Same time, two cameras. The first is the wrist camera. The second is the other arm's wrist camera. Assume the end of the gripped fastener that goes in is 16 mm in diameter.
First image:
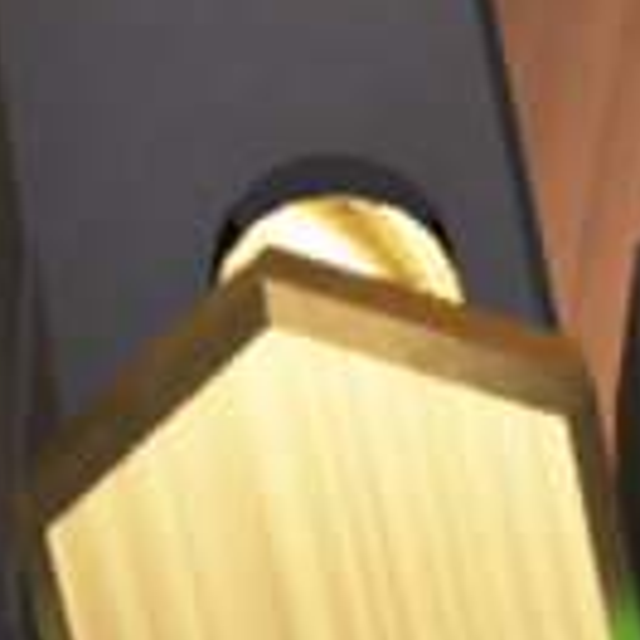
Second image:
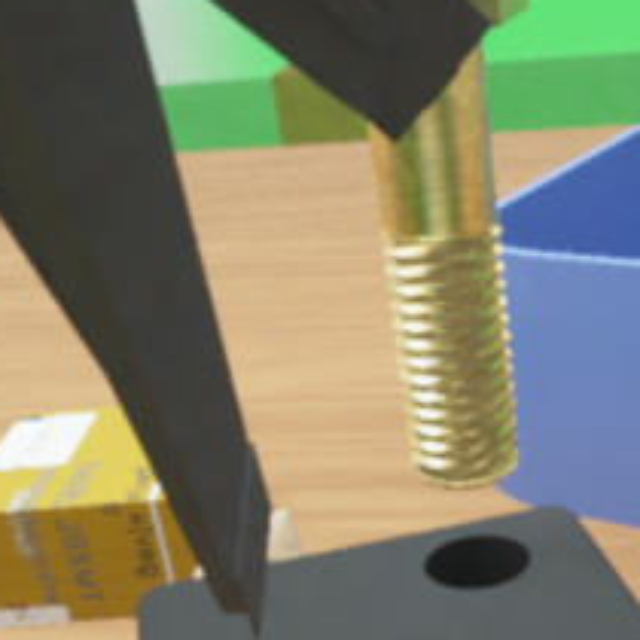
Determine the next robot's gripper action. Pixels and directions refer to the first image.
It's lined up and straight, so push it straight in.
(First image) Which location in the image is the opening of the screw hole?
(333, 276)
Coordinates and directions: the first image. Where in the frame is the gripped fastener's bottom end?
(337, 318)
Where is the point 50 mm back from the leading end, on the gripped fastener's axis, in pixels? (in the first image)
(337, 498)
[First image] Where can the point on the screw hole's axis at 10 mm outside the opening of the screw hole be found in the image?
(333, 302)
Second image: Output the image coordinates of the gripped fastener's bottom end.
(466, 466)
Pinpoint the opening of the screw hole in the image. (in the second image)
(477, 561)
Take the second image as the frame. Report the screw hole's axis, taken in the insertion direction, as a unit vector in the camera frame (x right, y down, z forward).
[0.09, 0.86, 0.51]
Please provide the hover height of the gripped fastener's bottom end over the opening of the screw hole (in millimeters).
16.1 mm
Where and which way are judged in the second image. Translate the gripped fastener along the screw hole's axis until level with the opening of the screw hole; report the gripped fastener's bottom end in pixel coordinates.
(477, 560)
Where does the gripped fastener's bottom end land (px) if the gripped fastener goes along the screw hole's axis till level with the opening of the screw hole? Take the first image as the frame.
(337, 276)
